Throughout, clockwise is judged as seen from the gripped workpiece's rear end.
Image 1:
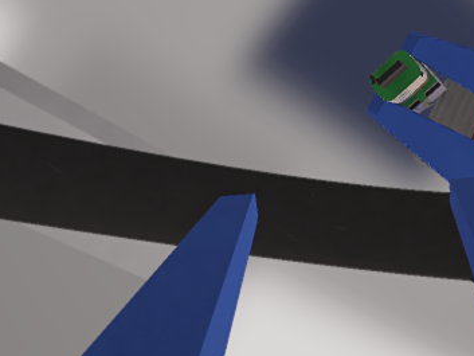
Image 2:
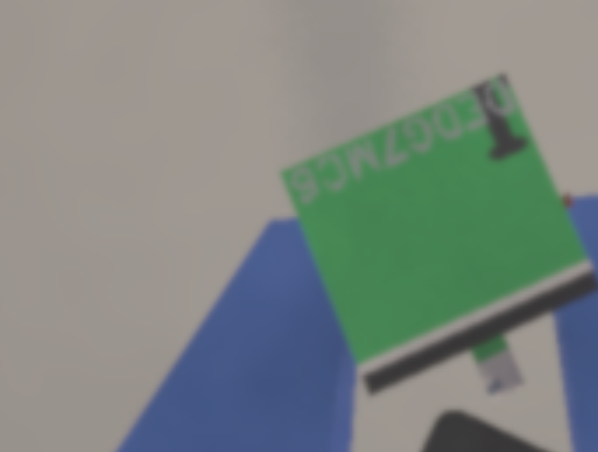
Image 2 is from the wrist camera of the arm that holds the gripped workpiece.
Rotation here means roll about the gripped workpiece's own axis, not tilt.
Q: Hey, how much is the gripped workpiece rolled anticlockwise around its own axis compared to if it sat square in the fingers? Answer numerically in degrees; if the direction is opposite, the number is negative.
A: 20

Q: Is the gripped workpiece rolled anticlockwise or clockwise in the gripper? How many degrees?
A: 20° anticlockwise
